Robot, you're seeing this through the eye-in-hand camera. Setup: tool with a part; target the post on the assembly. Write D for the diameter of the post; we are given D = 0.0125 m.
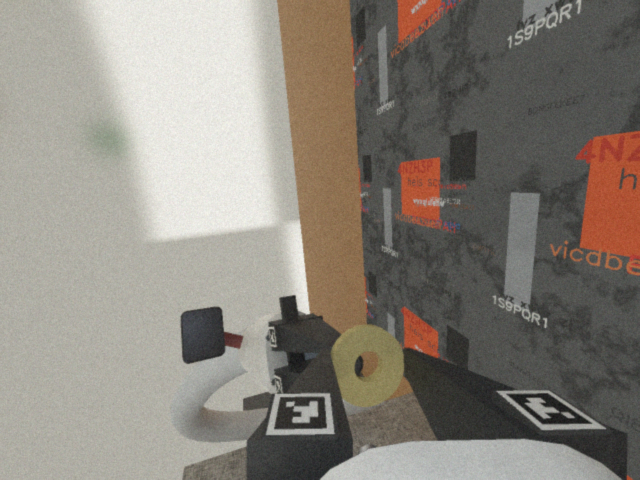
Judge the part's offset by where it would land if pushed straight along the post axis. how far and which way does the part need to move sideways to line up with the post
4.8 mm left
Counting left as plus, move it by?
4.8 mm
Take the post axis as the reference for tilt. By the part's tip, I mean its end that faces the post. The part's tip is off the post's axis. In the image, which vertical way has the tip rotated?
Up
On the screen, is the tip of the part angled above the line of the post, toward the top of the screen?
Yes
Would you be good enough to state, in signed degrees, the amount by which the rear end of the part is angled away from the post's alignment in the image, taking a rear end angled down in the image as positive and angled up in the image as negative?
+19°
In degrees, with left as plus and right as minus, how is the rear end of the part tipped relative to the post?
-8°
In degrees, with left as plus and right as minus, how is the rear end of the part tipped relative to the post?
-8°
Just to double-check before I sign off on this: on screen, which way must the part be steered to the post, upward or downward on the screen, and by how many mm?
Downward, 0.8 mm
